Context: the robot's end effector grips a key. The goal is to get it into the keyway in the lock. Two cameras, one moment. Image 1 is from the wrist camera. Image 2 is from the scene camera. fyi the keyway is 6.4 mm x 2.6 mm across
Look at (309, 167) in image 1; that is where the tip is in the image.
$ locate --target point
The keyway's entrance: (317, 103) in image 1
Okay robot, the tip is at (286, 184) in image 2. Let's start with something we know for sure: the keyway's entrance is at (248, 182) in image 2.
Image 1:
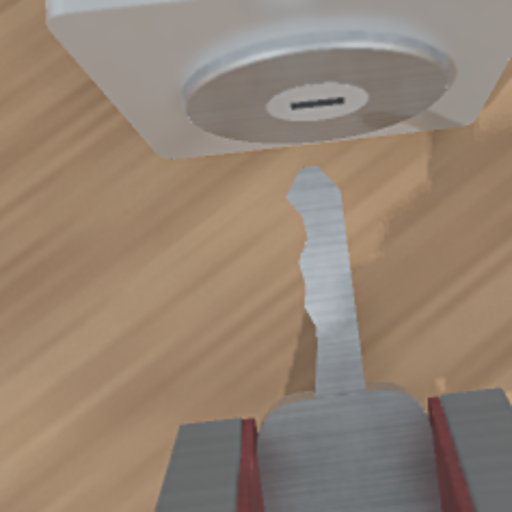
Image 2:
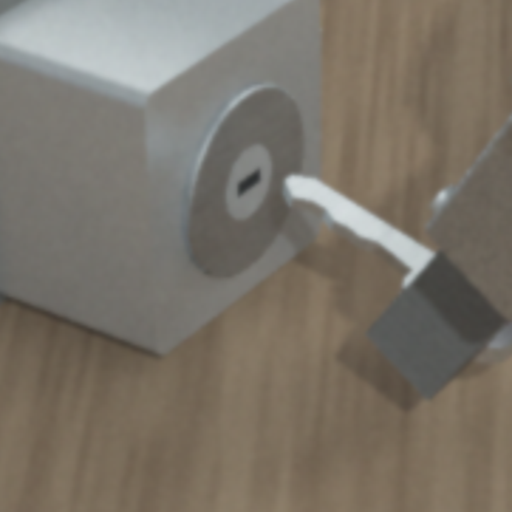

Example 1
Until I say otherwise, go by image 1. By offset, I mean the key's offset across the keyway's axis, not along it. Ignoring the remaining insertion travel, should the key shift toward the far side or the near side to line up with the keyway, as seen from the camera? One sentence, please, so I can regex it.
It should shift toward the far side.
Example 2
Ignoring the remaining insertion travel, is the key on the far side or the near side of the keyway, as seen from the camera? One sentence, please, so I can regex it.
It is on the near side.
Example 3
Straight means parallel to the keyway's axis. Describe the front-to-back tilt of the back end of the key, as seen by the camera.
Leaning away from the camera
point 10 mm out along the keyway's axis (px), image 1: (326, 184)
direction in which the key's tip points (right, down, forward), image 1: [-0.13, -0.99, -0.07]
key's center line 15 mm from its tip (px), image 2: (364, 232)
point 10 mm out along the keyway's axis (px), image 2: (300, 200)
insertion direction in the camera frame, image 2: [-0.85, -0.35, 0.39]
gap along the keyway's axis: 9 mm
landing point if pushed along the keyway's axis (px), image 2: (241, 168)
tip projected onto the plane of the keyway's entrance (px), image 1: (301, 94)
